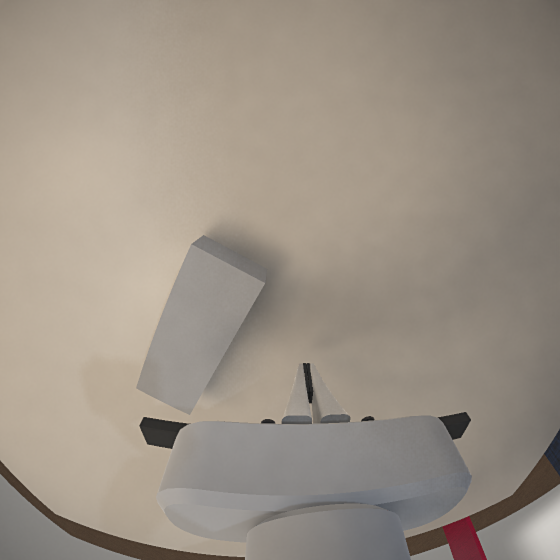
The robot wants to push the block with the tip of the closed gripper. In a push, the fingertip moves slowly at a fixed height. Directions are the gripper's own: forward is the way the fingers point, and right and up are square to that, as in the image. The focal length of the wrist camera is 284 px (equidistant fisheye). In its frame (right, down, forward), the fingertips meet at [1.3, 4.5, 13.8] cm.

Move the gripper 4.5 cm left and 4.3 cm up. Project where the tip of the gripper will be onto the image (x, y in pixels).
[208, 286]

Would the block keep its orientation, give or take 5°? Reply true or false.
false

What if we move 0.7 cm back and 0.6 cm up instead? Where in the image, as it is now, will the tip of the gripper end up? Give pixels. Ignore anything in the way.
[307, 367]

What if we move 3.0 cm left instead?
[246, 367]

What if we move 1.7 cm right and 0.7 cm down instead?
[338, 378]

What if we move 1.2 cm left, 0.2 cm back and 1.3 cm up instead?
[282, 350]

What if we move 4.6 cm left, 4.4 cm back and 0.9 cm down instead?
[197, 443]
